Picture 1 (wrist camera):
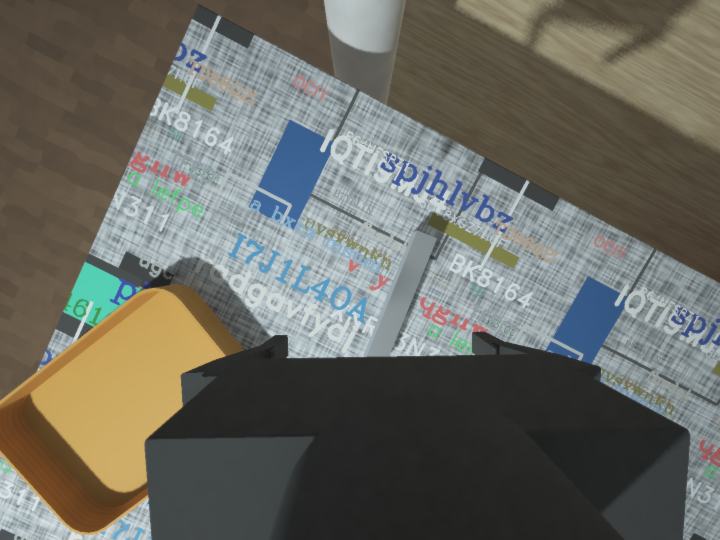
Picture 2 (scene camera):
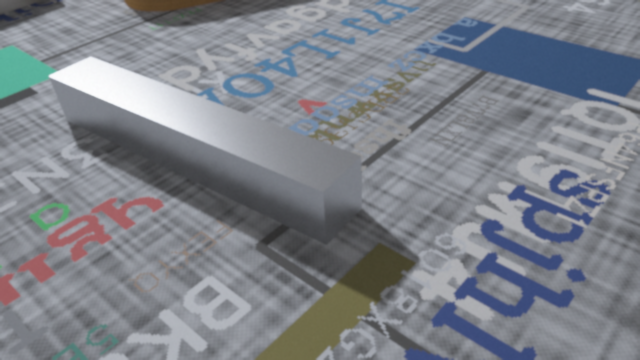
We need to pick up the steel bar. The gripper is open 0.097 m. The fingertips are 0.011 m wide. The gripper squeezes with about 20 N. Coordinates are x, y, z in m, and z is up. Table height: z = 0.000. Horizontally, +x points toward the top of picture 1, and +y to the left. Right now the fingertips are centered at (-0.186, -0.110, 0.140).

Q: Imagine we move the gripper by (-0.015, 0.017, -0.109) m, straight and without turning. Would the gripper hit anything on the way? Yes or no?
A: No

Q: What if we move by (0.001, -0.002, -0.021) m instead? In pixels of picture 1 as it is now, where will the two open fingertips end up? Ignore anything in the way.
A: (301, 331) and (460, 328)

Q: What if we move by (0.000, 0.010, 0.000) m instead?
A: (269, 345) and (452, 342)
